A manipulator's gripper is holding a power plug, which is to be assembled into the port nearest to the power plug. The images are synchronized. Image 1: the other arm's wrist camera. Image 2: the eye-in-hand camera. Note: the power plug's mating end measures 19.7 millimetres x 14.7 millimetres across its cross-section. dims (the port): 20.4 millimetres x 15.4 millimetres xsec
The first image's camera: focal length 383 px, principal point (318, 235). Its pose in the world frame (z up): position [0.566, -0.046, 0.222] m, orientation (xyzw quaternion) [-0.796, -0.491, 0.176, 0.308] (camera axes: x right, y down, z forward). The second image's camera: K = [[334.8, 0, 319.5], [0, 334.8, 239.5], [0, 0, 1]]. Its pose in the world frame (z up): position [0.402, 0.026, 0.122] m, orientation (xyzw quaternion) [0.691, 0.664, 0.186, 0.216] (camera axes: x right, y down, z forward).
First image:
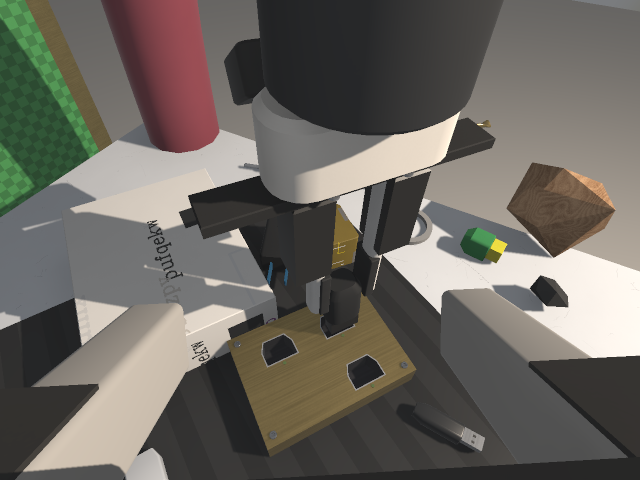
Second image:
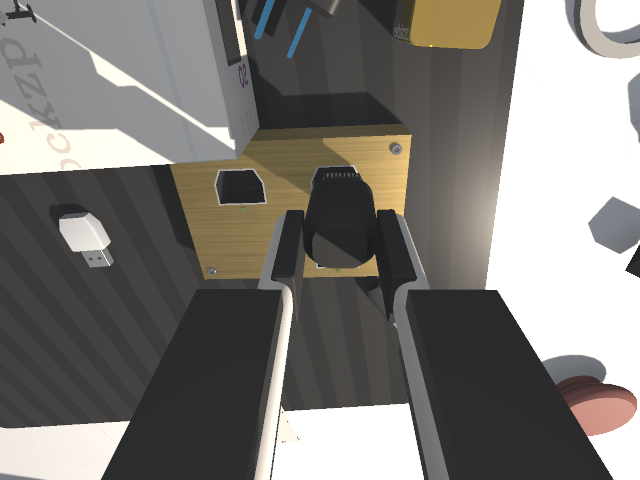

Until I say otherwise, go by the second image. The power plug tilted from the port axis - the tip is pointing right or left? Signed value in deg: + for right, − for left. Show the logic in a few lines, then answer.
Tip at (342, 189)
30 mm back along its center line: (340, 223)
If it were straight, that would be at (344, 226)
The difference has a component of 3.6 px left
At about 2.91 px/mm, that's 3.6 / 2.91 = 1.2 mm
Its rear end leans asin(1.2 / 30) = 2° that way, so its tip points right
Answer: 2

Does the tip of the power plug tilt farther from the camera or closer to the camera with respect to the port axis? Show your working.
If it were straight, the power plug would be seen about 25° from end-on
It's seen about 23° from end-on
Its rear end leans 25 - 23 = 2° closer to the camera, so its tip points farther from the camera
Answer: farther

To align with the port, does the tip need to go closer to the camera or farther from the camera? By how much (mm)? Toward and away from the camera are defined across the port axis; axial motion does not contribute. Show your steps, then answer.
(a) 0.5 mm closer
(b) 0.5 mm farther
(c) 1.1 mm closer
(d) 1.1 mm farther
The second image: tip at (342, 189), port at (336, 184)
The first image: tip at (339, 319), port at (335, 322)
Let g be the gap along the axis, d the offset away from the second image's camera, and s the offset to the right in the second image
s ≈ 2.5 mm
In the second image it looks 2.4 mm out along the axis: 0.4 g + 0.92 d - 0.02 s = 2.4
In the first image it looks 2.3 mm out along the axis: 0.48 g - 0.71 d + 0.51 s = 2.3
Solving: g = 3.7 mm, d = 1.1 mm
Answer: c

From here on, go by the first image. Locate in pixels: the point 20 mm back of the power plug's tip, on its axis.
(339, 303)

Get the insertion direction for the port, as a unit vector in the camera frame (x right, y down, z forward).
[-0.02, 0.66, 0.75]

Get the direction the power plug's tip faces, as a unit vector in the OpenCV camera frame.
[0.03, 0.67, 0.74]

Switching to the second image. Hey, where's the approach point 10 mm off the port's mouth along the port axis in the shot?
(336, 194)

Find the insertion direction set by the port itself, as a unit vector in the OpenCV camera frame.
[0.03, -0.55, 0.84]

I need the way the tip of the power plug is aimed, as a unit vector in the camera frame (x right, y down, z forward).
[0.07, -0.52, 0.85]

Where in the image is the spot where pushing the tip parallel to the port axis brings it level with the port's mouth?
(342, 186)

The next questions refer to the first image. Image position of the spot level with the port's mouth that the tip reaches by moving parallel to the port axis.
(339, 322)
